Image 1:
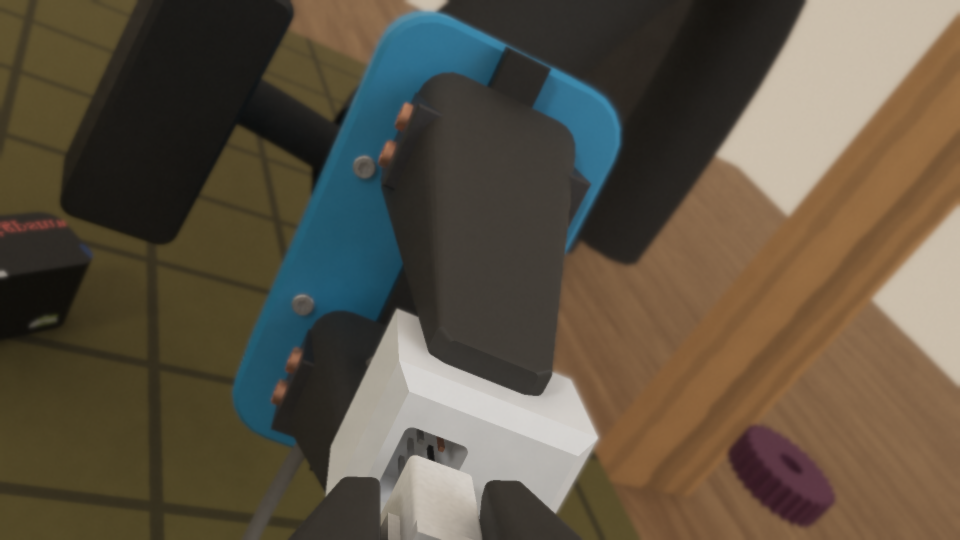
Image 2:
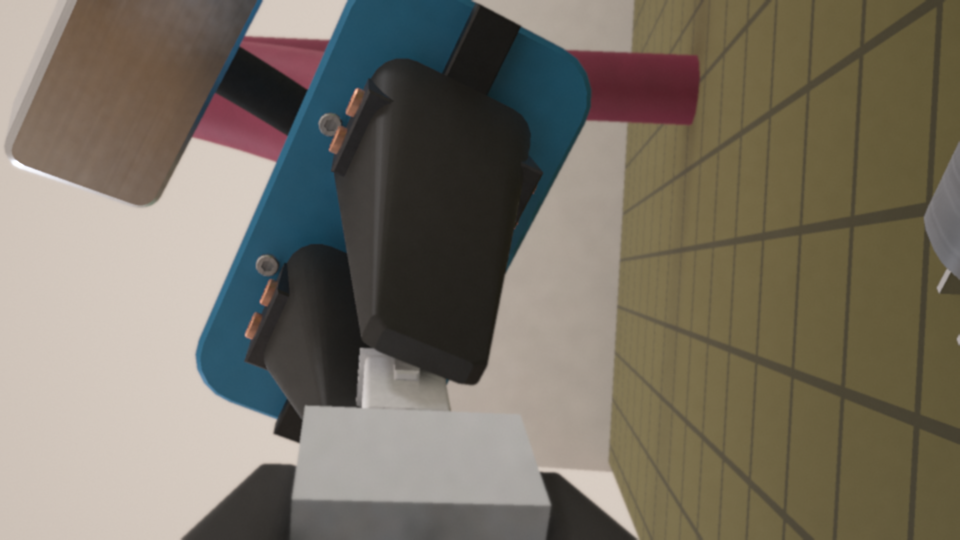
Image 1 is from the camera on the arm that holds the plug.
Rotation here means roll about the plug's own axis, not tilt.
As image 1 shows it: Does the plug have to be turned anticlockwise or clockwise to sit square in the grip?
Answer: anticlockwise
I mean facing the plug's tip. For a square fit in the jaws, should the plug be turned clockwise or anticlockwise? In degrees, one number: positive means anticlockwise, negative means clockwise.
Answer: -20
